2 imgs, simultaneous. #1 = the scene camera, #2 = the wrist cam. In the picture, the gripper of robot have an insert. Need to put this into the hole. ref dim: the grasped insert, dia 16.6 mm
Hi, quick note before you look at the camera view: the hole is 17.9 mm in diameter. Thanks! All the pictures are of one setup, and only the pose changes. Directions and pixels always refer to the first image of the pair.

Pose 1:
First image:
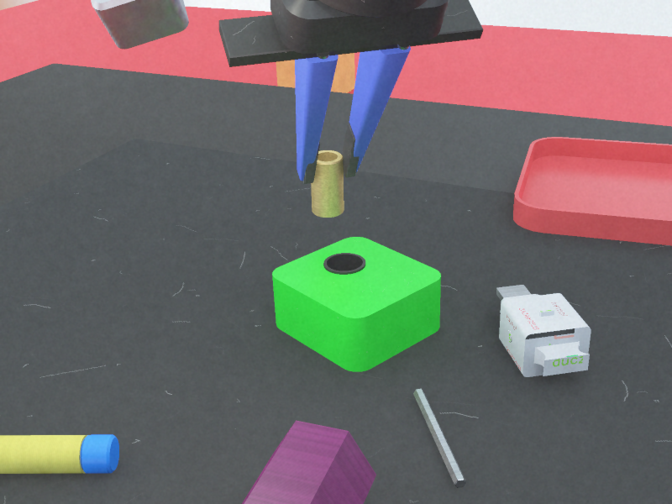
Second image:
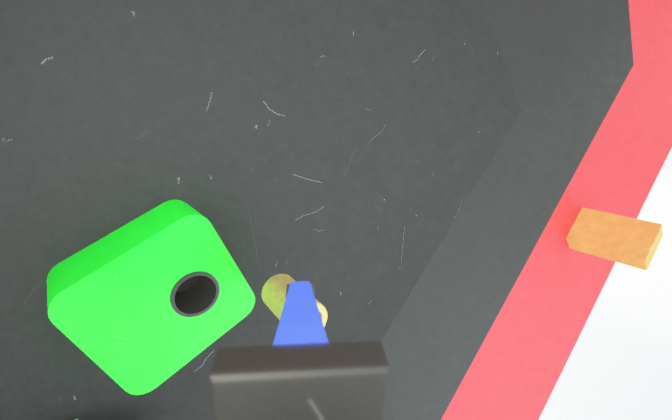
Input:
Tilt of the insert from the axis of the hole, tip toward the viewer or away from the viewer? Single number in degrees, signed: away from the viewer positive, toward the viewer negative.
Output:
4
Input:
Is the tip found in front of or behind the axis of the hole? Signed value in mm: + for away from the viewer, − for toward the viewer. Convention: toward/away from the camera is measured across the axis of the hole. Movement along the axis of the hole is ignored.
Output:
32
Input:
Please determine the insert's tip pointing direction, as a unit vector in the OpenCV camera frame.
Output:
[0.02, 0.85, 0.52]
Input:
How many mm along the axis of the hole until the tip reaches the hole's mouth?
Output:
14 mm

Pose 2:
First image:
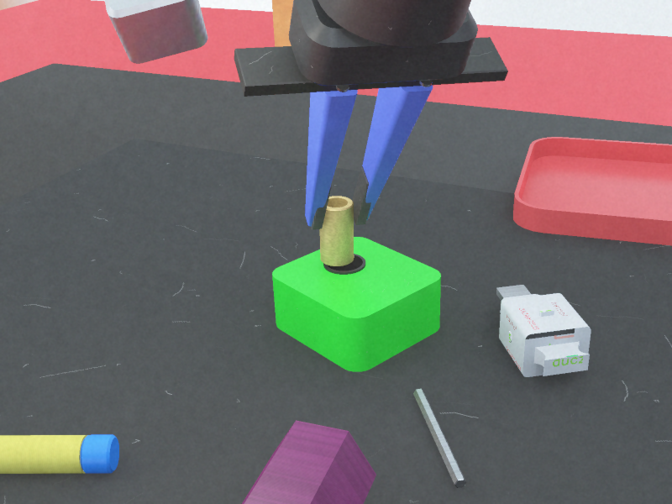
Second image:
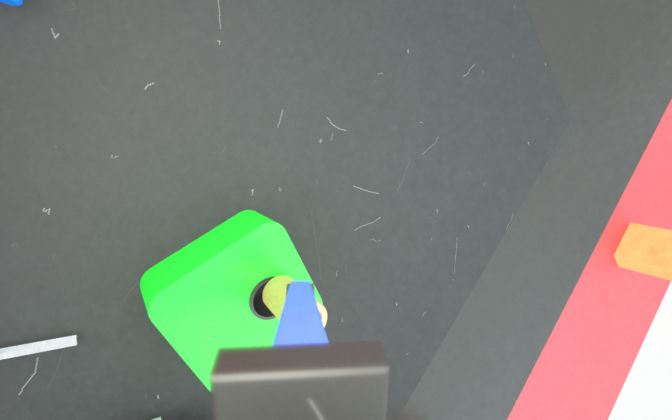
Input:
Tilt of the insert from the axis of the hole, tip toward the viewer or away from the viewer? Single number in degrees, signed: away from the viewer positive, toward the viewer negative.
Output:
1
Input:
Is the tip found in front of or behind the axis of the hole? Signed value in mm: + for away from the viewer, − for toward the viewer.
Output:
3
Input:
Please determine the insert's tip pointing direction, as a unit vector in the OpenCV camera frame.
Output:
[0.01, 0.88, 0.47]
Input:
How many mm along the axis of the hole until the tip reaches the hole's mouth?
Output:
1 mm

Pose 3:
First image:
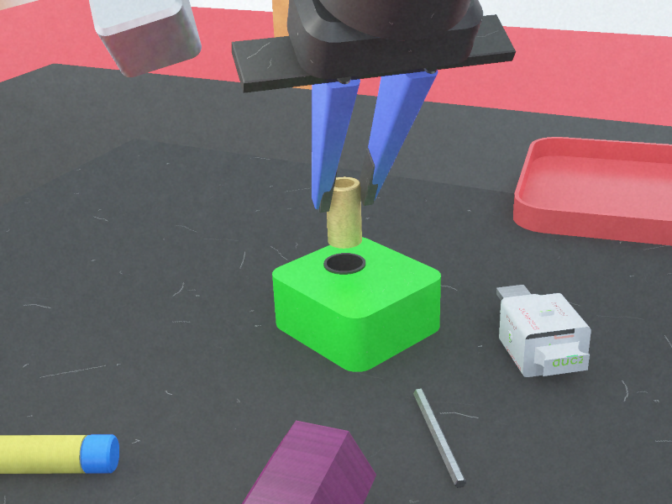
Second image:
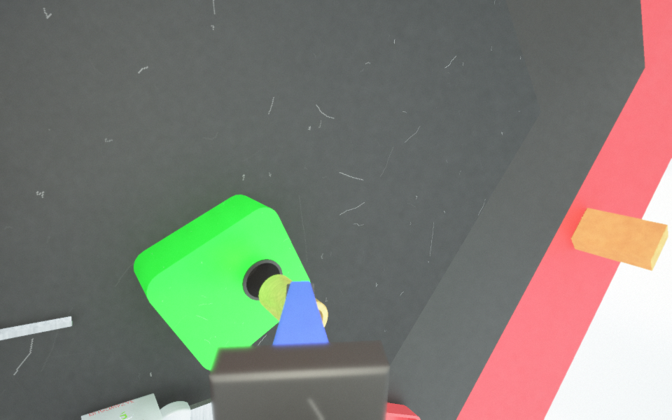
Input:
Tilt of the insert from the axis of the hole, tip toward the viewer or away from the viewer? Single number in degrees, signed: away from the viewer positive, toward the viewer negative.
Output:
0
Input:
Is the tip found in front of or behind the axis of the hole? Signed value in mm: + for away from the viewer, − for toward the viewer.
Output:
0
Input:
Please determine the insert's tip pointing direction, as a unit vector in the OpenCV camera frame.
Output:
[0.04, 0.89, 0.45]
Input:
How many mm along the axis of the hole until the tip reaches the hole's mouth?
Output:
12 mm
